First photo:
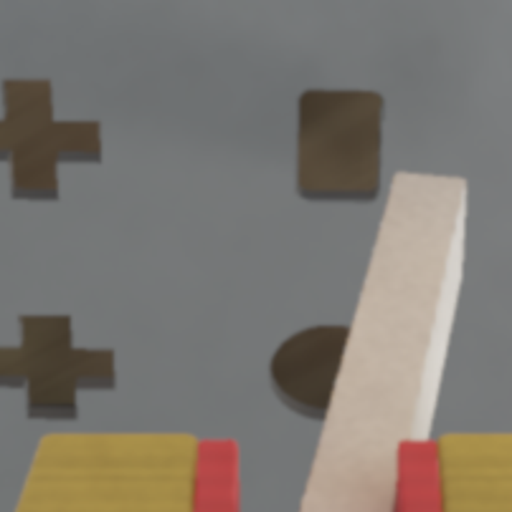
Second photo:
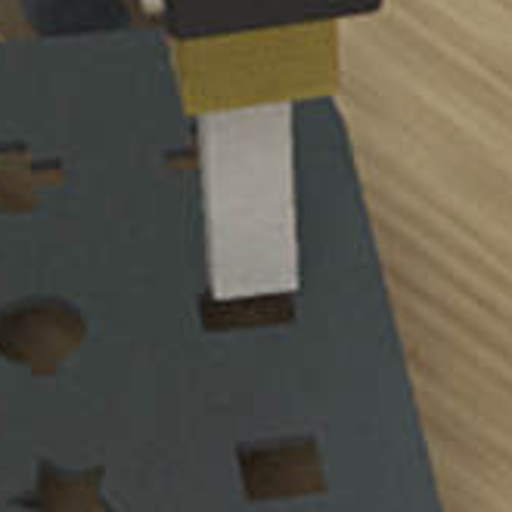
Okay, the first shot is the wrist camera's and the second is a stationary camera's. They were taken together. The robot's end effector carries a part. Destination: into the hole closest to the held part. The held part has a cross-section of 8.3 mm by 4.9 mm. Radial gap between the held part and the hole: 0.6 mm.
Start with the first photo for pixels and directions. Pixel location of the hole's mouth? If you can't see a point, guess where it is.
[338, 147]
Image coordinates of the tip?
[429, 224]
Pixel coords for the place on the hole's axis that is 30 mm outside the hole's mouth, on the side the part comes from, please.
[344, 403]
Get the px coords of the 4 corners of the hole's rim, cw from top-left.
[299, 90], [382, 92], [376, 202], [296, 200]
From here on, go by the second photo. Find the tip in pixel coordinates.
[252, 283]
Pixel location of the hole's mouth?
[245, 306]
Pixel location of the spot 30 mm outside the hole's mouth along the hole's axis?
[241, 99]
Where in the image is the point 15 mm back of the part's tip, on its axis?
[246, 161]
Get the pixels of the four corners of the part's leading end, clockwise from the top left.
[207, 274], [289, 264], [298, 291], [215, 302]
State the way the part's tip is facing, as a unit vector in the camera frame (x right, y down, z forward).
[-0.09, 0.78, 0.62]
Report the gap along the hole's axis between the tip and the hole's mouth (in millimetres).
10.0
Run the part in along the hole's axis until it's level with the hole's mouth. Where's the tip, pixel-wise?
[254, 348]
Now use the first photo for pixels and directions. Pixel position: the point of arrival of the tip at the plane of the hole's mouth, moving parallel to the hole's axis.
[422, 150]
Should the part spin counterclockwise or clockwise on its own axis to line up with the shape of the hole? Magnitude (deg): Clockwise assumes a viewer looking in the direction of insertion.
1° clockwise
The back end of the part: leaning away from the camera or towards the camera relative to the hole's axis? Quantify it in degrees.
1° towards
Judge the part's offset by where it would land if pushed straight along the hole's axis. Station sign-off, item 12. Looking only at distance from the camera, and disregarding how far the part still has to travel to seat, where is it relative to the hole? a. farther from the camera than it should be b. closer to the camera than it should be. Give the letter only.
a
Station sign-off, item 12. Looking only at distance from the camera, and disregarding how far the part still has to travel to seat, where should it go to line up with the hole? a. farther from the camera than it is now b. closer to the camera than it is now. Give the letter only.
b
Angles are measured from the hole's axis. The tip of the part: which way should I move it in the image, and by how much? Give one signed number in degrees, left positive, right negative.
10°
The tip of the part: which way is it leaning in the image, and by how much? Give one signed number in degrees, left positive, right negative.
-10°
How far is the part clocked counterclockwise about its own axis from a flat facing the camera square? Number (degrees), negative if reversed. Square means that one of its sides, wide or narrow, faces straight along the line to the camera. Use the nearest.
9
